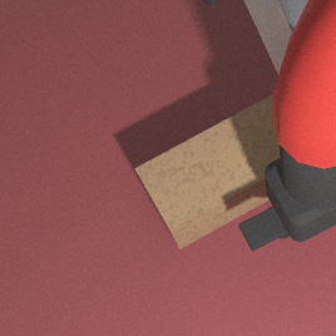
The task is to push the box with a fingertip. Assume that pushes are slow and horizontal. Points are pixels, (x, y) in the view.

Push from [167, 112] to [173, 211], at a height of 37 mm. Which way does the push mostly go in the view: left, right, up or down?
down

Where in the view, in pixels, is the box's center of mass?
[225, 173]

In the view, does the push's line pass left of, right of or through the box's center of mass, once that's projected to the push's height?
Left of it

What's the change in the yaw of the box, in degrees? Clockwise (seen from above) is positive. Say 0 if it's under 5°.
-35
